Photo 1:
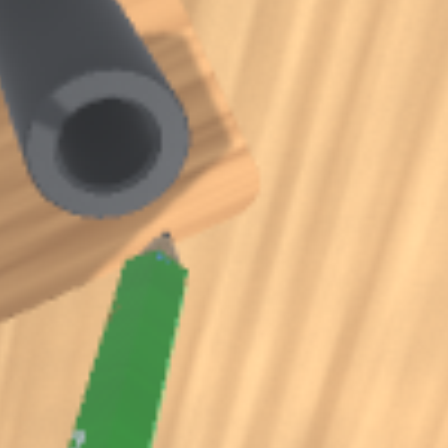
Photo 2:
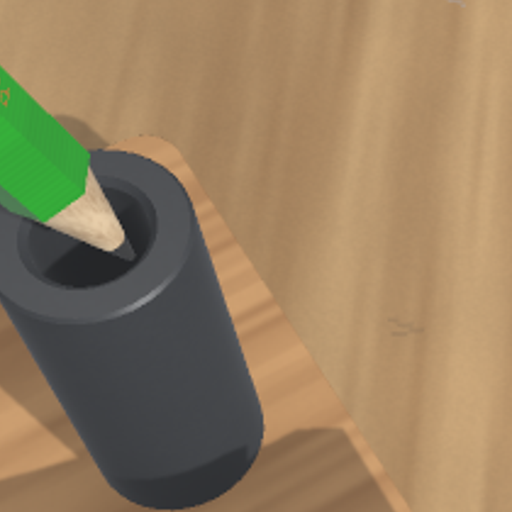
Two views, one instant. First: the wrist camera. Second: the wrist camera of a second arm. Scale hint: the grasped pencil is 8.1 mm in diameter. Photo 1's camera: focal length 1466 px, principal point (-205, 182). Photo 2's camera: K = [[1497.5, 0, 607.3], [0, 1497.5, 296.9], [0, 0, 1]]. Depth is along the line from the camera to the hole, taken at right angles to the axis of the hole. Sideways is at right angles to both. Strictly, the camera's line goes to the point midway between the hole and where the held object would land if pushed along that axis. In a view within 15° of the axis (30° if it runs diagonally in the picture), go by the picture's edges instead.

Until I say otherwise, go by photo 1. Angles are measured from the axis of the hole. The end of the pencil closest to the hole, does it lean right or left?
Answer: It leans right.
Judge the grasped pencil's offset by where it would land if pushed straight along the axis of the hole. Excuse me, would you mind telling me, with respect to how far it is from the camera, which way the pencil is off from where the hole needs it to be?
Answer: Too far from the camera
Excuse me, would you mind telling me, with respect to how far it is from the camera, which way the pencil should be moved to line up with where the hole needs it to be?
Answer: Nearer the camera
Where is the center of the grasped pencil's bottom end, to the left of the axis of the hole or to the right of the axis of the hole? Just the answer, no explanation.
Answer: Right
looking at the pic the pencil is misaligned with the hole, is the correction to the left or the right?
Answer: to the left
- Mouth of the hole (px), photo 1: (107, 145)
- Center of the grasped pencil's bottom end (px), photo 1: (166, 233)
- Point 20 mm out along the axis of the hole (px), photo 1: (139, 215)
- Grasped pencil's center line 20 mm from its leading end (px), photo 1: (146, 311)
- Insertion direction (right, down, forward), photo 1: [0.01, -0.41, 0.91]
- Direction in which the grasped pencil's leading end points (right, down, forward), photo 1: [0.33, -0.39, 0.86]
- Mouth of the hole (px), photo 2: (87, 231)
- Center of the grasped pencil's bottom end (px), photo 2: (131, 256)
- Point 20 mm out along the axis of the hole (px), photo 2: (29, 103)
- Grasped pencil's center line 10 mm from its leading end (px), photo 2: (68, 199)
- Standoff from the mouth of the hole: 8 mm
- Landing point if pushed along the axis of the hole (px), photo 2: (149, 300)
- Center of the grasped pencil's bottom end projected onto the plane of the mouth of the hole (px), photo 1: (152, 206)
